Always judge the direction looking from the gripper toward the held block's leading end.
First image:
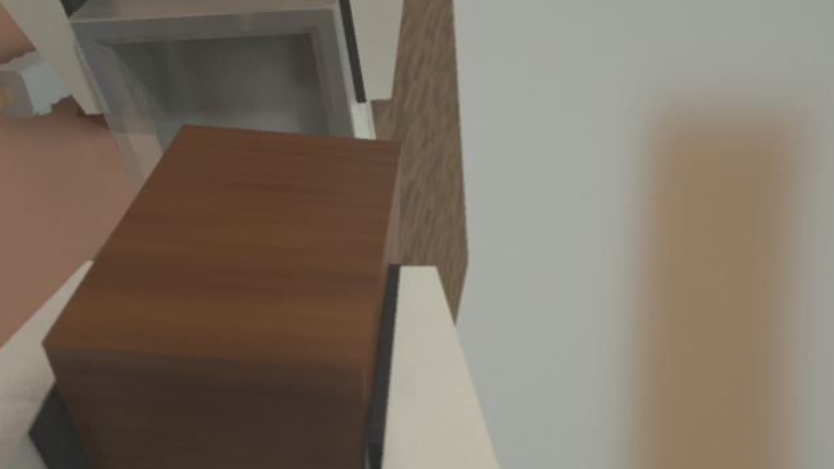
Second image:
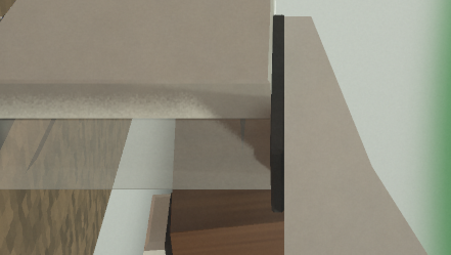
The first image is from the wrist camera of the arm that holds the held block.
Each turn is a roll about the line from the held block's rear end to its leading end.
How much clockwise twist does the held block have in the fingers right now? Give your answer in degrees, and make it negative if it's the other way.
3

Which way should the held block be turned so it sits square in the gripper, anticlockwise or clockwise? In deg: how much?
3° anticlockwise
